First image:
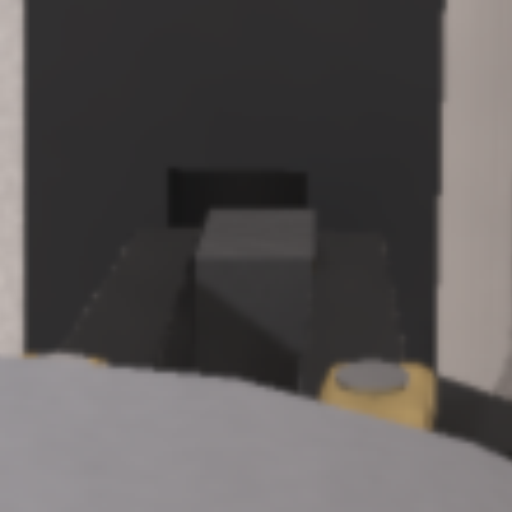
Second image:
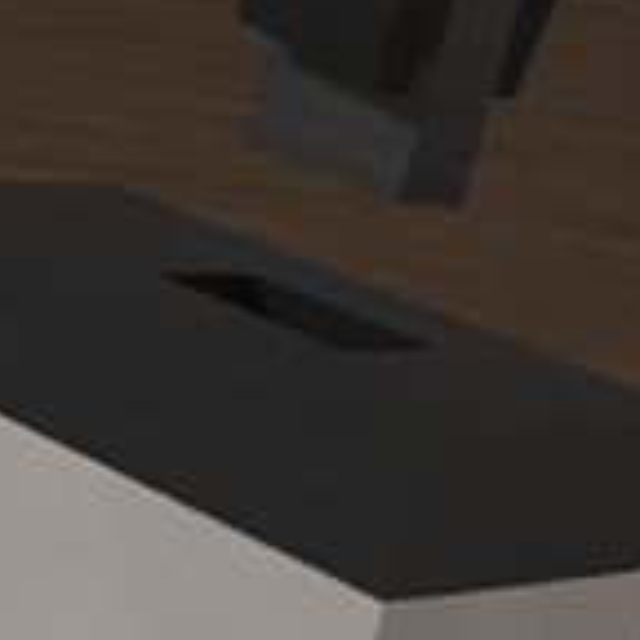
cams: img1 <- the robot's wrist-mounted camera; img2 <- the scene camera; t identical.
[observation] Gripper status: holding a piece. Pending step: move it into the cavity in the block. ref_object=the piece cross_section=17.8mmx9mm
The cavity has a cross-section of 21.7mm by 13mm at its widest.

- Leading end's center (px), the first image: (261, 309)
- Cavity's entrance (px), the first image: (236, 284)
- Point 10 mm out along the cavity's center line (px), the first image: (226, 307)
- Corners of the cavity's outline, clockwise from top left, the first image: (167, 168), (307, 171), (303, 399), (166, 396)
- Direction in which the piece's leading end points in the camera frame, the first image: [-0.05, -0.14, 0.99]
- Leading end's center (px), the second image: (350, 175)
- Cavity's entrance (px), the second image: (297, 311)
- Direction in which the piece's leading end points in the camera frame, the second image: [-0.22, 0.95, 0.22]
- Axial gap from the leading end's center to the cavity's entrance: 12.3 mm
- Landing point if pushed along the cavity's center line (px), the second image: (316, 309)
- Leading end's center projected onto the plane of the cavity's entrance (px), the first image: (270, 281)
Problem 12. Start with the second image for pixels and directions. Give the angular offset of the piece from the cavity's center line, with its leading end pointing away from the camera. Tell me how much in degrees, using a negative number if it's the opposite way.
-2
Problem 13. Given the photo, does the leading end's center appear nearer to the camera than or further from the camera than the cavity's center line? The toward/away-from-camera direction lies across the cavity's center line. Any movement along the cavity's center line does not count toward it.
Further
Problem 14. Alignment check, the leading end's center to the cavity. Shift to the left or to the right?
Left
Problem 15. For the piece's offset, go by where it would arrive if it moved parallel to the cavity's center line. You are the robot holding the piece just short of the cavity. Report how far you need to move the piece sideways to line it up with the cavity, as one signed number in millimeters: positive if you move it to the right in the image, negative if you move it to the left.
-1.6 mm
